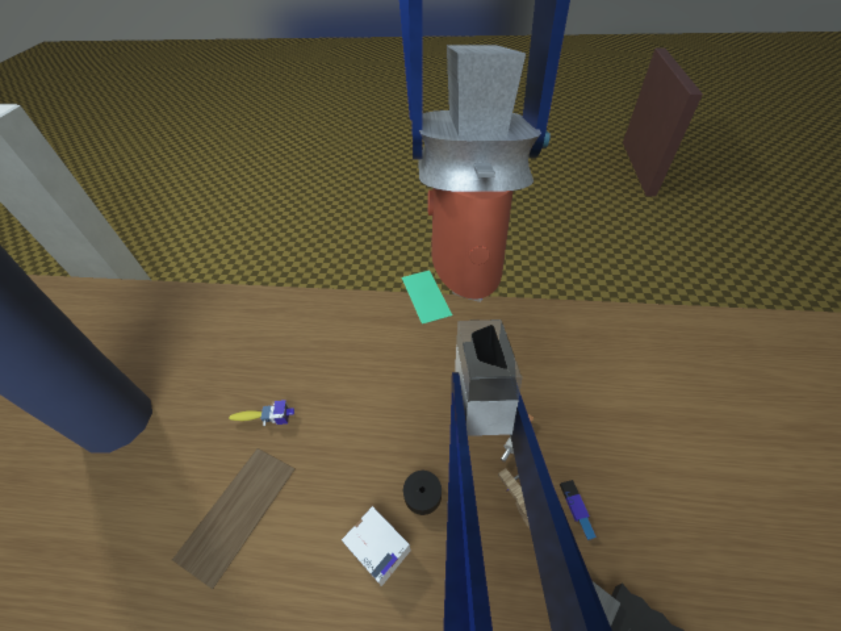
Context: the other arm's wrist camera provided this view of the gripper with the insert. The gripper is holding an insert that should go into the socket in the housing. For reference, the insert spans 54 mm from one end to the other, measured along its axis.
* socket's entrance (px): (487, 345)
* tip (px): (463, 282)
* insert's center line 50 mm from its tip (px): (478, 73)
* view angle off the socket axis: 52.2°
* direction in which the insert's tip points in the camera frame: [0.00, 0.82, 0.58]
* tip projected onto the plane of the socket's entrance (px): (460, 342)
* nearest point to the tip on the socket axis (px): (493, 284)
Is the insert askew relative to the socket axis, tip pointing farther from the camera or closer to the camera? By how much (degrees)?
farther, 1.2°
